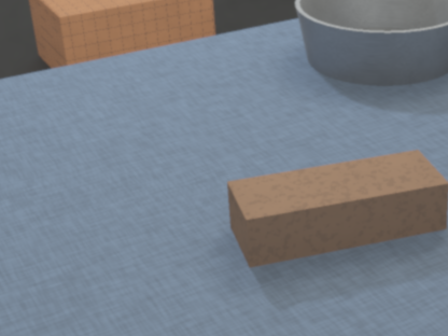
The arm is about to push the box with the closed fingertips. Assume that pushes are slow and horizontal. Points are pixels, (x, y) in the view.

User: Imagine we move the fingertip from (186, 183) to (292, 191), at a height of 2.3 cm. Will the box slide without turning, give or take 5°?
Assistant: No
